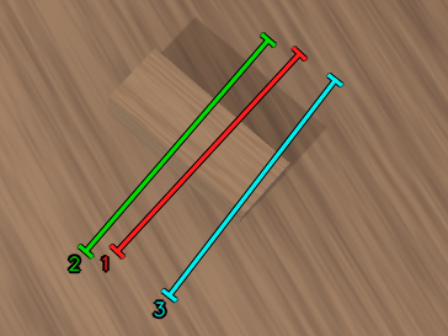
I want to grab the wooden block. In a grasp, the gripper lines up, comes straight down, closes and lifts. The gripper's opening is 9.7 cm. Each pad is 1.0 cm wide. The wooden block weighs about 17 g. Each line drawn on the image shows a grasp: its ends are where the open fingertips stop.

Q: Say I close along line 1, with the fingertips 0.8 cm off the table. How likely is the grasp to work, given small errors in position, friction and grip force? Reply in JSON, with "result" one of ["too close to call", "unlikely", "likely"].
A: {"result": "likely"}
